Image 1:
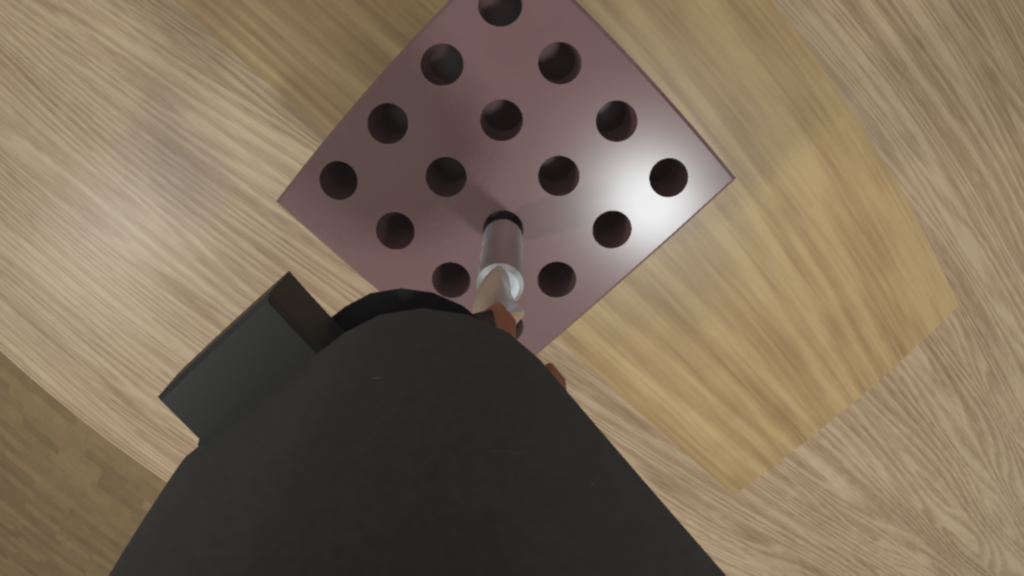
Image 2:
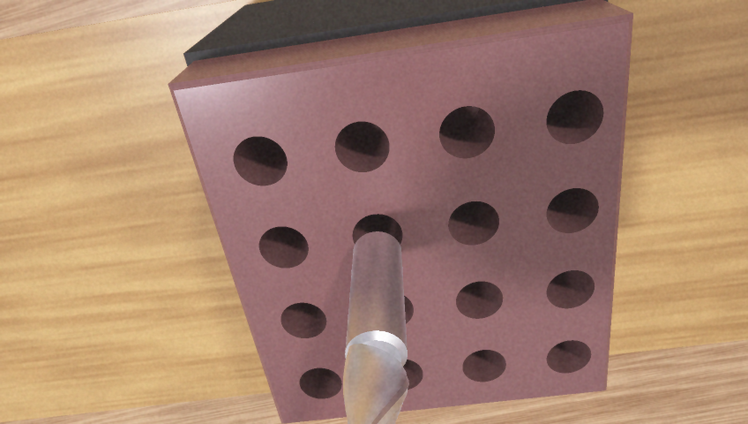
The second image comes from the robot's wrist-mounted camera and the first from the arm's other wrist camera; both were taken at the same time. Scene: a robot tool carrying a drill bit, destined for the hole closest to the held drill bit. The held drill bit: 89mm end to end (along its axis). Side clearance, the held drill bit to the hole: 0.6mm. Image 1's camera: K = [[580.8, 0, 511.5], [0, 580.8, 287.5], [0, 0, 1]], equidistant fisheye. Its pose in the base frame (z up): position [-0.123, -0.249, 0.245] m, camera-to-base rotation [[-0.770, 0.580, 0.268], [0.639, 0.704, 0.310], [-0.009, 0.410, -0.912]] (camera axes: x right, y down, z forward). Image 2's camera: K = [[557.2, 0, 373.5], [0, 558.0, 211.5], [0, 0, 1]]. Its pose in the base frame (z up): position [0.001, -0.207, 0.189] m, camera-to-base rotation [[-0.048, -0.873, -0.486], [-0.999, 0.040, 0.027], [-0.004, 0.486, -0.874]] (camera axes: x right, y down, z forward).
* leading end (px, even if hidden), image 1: (502, 236)
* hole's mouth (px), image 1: (503, 229)
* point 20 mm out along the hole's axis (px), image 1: (501, 250)
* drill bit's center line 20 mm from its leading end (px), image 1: (501, 258)
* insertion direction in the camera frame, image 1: [0.01, -0.41, 0.91]
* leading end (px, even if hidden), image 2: (377, 249)
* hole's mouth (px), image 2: (377, 235)
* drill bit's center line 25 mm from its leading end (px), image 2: (376, 310)
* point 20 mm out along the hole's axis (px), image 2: (377, 279)
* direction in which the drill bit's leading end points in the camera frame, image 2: [0.01, -0.49, 0.87]
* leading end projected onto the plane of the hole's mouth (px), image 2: (377, 235)
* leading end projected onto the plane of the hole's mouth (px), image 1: (503, 229)
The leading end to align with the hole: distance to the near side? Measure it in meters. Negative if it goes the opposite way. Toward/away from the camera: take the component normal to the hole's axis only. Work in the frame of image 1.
0.0000
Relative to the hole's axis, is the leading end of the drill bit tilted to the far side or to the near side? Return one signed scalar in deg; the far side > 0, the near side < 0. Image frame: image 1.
-0.3
